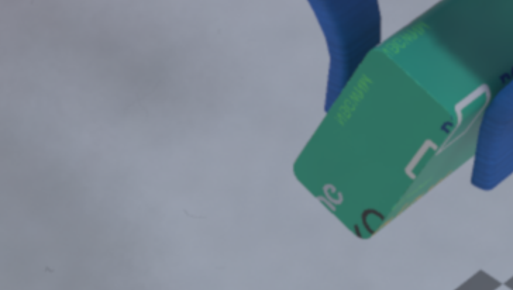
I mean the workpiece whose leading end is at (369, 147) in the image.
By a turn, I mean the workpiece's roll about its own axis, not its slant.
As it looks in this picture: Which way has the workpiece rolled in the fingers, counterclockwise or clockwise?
clockwise
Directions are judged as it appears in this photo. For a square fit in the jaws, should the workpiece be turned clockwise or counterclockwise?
counterclockwise
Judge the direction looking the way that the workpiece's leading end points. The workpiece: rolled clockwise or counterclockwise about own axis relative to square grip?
counterclockwise
